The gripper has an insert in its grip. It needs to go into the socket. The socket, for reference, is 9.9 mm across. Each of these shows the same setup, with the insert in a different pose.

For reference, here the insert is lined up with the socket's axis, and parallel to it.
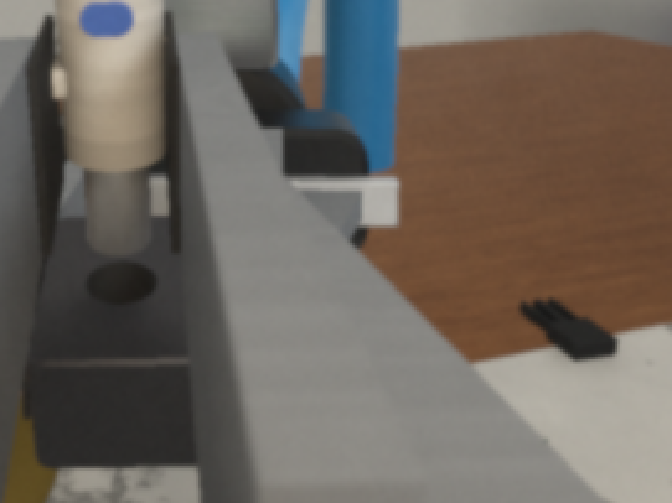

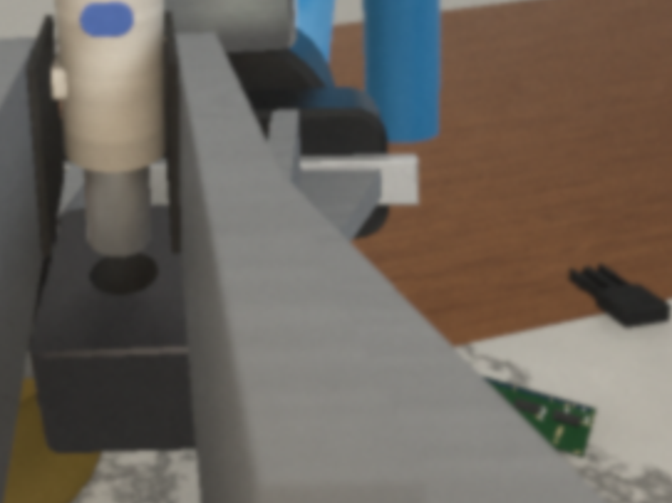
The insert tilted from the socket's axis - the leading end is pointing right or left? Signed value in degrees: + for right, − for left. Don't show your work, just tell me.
-4

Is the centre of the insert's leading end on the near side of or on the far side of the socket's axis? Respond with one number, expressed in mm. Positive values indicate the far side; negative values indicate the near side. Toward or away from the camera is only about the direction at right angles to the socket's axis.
-2.8

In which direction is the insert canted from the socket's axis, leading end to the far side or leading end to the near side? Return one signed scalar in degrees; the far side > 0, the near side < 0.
-1
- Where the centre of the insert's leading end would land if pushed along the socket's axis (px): (125, 284)

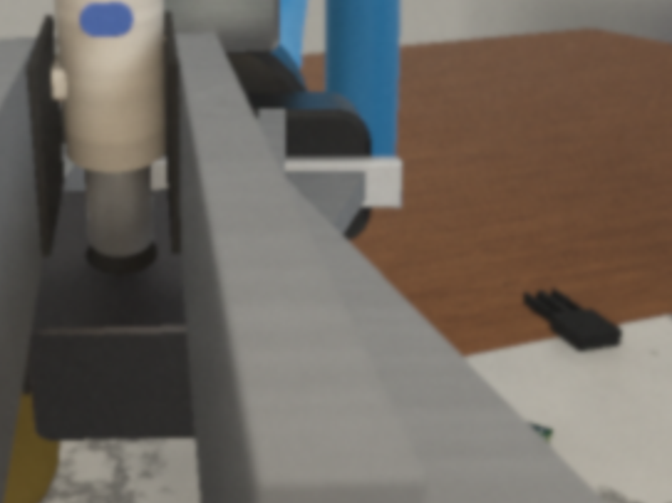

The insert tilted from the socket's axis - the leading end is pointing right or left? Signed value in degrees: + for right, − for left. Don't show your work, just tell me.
0

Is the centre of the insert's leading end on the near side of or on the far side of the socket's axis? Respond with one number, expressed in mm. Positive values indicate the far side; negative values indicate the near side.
0.1

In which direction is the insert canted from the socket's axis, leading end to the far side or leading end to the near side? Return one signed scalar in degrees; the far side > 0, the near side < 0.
0
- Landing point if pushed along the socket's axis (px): (121, 252)

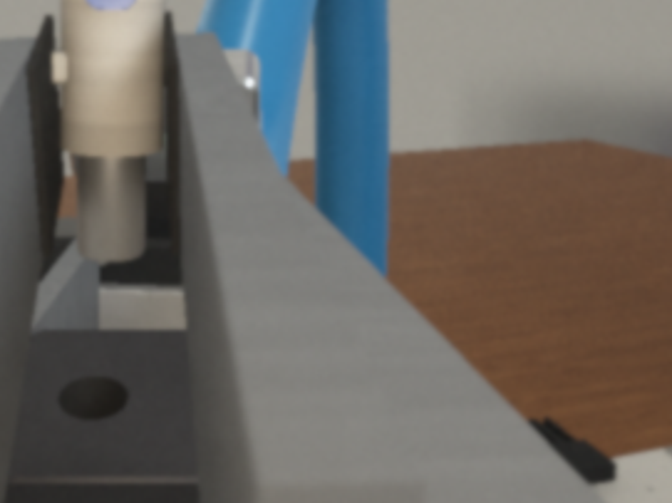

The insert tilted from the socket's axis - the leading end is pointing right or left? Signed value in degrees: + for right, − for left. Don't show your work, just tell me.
-2

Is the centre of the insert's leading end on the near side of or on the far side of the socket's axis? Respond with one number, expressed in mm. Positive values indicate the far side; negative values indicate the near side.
-4.3

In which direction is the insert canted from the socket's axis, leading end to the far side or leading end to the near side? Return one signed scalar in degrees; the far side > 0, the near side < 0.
-8
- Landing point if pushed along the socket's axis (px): (113, 416)

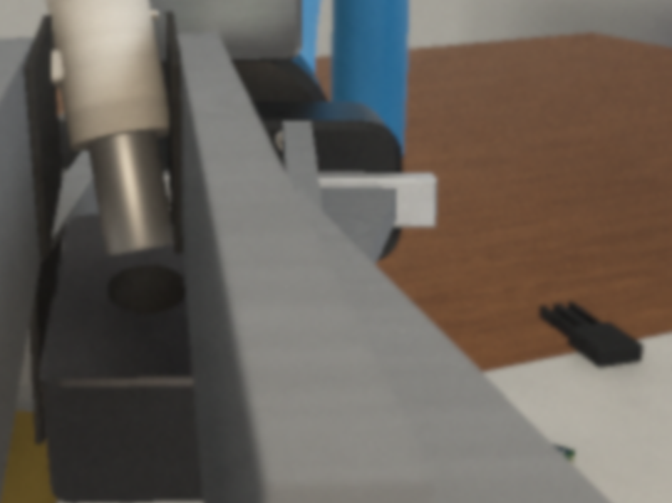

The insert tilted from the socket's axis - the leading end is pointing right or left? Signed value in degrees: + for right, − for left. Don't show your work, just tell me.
8

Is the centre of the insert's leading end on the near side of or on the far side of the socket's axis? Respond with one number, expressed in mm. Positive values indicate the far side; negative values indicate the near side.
1.3

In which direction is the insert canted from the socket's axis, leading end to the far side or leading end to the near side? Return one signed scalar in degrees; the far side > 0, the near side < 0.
-33
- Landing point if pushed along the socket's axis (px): (142, 281)

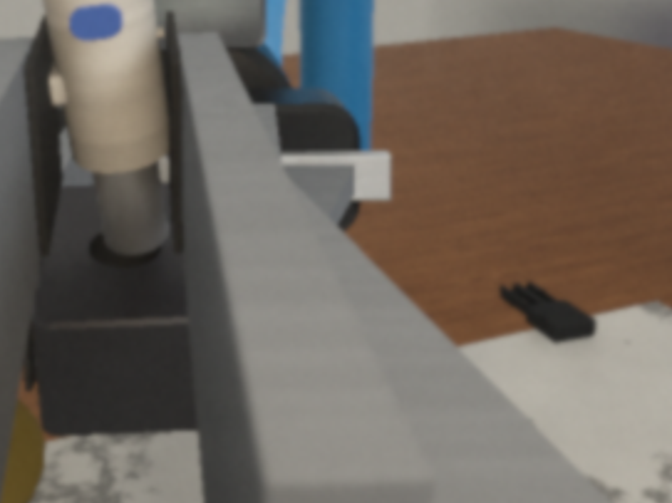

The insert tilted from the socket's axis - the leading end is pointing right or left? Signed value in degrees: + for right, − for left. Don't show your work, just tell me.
6

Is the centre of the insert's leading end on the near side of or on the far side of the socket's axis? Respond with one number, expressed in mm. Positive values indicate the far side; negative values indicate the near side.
0.7

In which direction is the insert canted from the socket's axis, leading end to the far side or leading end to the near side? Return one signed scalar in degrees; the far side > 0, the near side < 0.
1
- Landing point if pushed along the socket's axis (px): (136, 243)

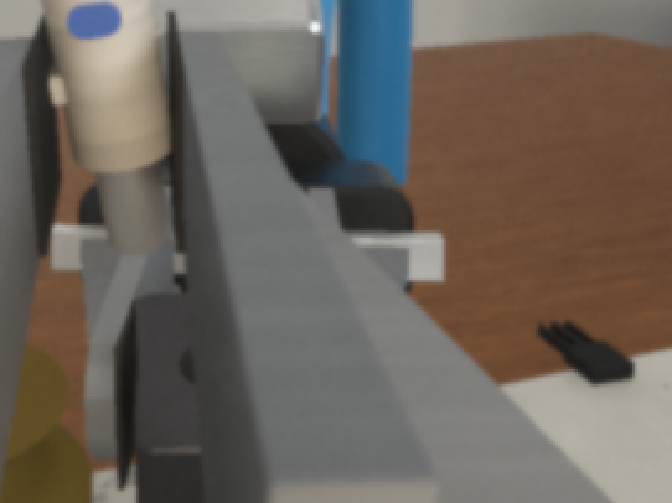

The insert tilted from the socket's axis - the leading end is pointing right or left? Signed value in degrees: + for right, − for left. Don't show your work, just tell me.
7

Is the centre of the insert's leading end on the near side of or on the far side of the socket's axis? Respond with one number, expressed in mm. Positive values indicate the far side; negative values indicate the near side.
-2.8

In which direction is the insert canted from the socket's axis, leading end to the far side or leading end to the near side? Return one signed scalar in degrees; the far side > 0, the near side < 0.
0
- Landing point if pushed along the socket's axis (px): (144, 377)

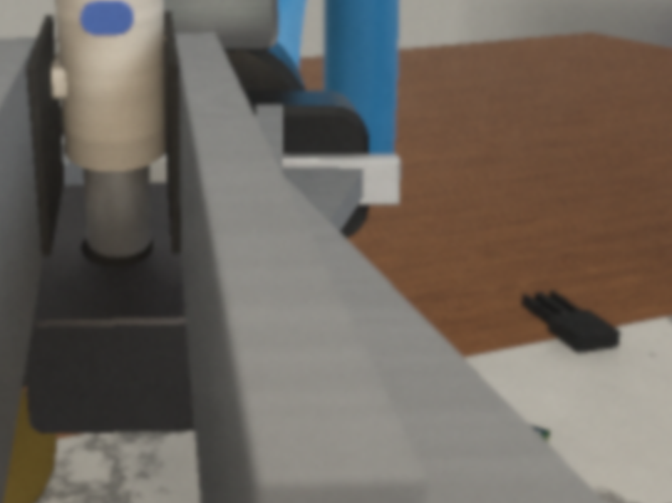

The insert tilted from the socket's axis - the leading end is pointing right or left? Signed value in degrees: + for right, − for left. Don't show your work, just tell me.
0

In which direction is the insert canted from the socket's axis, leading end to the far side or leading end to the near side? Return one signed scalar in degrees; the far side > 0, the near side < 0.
-1
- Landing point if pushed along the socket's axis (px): (119, 245)
